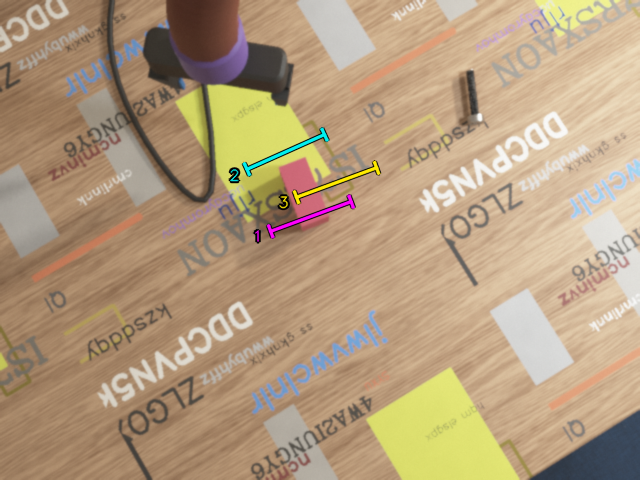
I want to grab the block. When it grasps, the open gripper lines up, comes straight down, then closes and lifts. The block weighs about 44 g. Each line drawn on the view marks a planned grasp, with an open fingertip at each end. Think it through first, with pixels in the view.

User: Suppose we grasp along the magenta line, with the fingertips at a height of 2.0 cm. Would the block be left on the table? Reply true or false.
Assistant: Open fingertips: [270, 231] and [351, 201]
Way in: clear.
The fingers overlap it by 1.5 cm from their tips.
Width at the pads: 2.4 cm
Once gripped, the pads press on it head-on.
Weight: about 44 g
Center of mass: [304, 194], 2.0 cm horizontally from the middle of where it's gripped
The pads can hold that.
Answer: false
